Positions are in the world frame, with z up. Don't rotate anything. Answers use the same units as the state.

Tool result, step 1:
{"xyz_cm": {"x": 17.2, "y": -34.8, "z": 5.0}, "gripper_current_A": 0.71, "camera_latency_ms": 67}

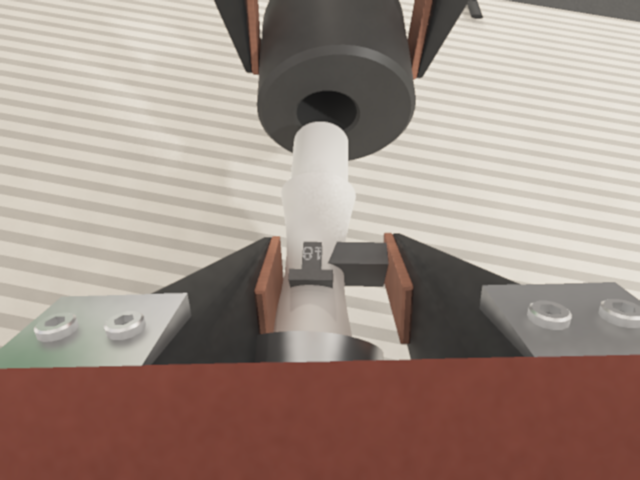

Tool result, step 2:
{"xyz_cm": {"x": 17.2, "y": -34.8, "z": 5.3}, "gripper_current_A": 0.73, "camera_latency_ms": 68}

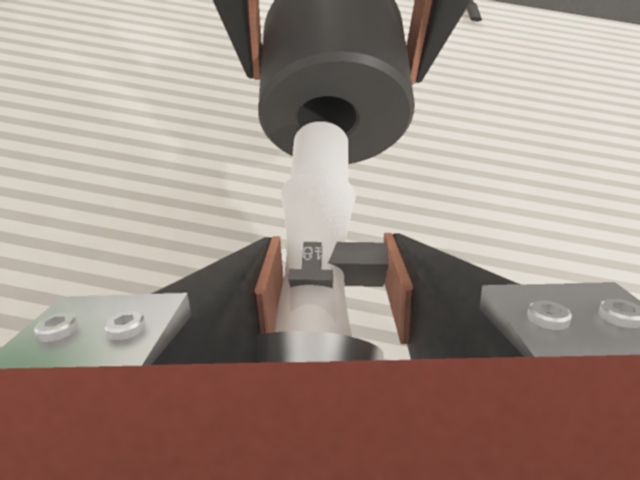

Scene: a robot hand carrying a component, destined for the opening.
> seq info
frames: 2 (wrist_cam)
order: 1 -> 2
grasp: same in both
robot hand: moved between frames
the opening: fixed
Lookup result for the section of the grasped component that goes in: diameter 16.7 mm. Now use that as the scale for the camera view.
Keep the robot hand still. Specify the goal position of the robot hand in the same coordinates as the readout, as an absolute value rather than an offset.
{"x": 17.2, "y": -34.8, "z": 5.3}
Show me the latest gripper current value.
0.73 A
